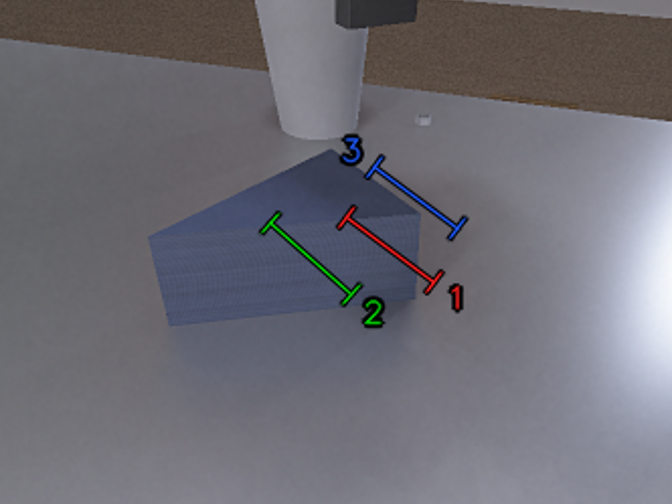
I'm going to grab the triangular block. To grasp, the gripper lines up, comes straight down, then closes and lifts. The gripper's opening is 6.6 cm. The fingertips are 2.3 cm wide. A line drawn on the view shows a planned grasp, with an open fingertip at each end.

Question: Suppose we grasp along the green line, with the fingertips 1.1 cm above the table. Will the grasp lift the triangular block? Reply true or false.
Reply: true
